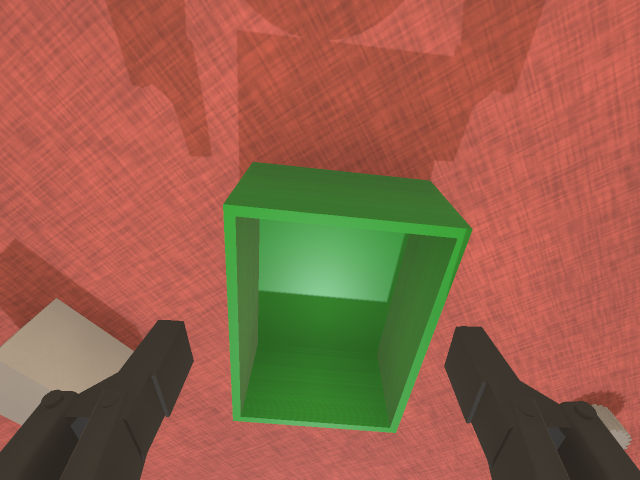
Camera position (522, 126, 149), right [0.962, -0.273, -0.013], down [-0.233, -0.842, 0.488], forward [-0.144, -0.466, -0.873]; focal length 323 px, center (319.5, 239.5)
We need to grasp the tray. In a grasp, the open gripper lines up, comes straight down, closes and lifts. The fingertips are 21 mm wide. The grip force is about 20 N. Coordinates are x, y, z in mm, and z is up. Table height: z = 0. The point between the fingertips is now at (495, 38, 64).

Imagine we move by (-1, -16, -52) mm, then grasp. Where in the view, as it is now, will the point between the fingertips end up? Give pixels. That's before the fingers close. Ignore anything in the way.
(326, 289)

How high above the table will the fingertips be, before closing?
12 mm

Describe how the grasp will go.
It's held firmly, and lifts cleanly.
